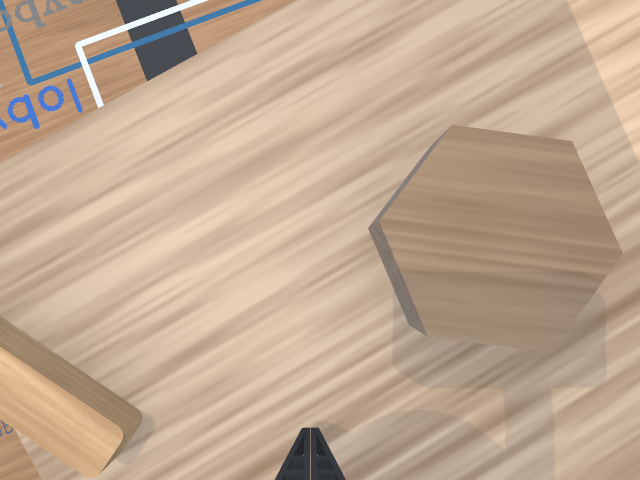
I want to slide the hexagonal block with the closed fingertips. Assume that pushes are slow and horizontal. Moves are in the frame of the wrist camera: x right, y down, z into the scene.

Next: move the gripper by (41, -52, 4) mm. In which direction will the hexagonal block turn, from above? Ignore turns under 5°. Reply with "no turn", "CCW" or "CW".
no turn

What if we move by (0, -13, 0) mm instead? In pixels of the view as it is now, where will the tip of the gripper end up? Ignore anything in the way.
(310, 397)

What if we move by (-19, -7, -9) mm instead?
(251, 428)
